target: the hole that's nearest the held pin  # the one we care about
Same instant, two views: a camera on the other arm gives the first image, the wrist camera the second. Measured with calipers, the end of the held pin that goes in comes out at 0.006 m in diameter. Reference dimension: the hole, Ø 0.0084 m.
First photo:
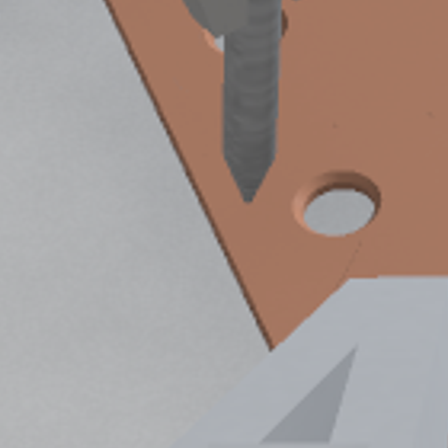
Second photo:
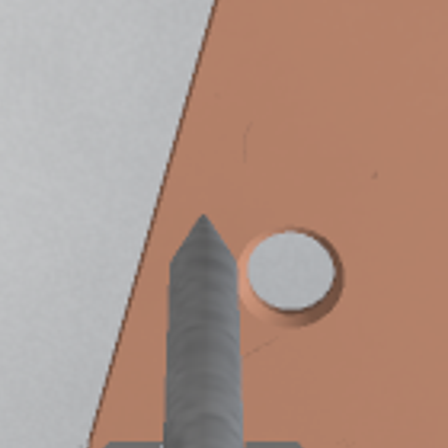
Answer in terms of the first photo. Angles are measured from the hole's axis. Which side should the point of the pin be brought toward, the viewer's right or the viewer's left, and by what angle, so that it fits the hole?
The viewer's right, 9°
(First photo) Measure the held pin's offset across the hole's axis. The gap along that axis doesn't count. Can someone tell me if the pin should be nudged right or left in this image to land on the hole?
It should be nudged right.
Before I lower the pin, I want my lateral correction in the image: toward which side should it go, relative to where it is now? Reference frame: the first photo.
The right.
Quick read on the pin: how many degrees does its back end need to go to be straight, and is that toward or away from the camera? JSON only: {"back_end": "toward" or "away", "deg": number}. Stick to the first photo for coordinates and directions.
{"back_end": "away", "deg": 6}
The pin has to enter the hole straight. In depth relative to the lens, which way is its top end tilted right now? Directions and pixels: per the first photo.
Toward the lens
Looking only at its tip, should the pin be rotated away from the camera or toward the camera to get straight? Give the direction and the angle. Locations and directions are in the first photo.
Toward the camera, 6°
